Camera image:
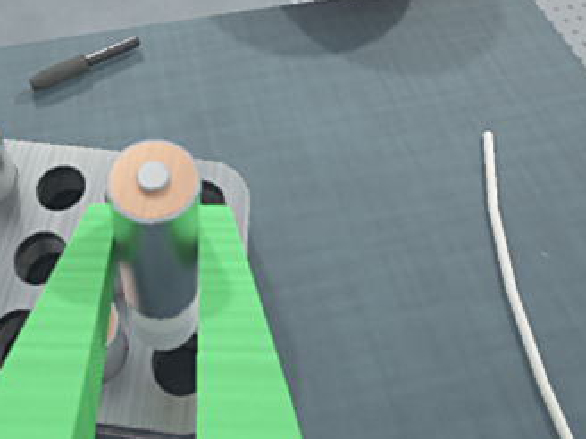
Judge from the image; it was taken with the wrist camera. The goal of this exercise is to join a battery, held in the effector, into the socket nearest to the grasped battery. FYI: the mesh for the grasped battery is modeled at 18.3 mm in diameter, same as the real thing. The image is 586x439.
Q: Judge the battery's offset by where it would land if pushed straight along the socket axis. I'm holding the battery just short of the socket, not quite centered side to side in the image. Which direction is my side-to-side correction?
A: Rightward.
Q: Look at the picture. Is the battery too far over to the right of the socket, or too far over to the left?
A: left
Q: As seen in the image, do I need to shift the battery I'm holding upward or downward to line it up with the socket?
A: downward
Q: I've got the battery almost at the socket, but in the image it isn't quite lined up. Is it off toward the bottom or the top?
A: top
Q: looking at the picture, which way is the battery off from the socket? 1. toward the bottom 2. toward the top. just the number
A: 2
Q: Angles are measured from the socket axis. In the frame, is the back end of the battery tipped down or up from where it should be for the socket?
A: up
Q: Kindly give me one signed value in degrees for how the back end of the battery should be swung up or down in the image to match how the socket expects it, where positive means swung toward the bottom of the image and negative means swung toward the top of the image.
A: +5°
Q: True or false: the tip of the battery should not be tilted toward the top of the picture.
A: False
